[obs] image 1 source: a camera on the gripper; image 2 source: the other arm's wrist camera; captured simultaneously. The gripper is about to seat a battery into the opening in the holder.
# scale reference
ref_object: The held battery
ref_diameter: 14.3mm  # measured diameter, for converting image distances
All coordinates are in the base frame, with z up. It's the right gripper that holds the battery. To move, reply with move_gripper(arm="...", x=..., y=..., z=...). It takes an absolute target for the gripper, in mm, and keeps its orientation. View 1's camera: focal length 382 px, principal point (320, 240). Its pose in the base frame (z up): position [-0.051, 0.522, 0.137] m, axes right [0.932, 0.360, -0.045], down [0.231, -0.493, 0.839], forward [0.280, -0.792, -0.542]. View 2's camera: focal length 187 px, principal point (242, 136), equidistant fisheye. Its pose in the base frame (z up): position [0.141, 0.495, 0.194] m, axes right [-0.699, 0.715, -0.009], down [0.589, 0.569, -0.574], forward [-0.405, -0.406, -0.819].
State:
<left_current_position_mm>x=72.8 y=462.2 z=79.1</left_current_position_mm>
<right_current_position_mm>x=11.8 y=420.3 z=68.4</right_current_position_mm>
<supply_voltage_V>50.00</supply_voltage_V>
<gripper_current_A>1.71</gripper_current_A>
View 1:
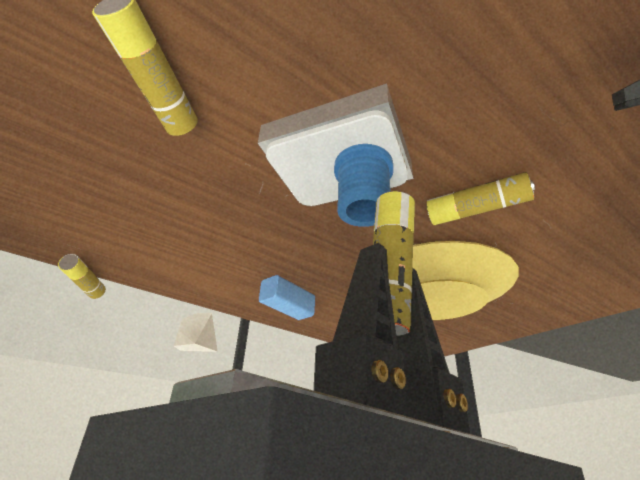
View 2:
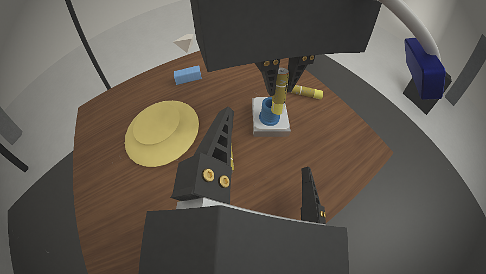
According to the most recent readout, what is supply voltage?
50.00 V
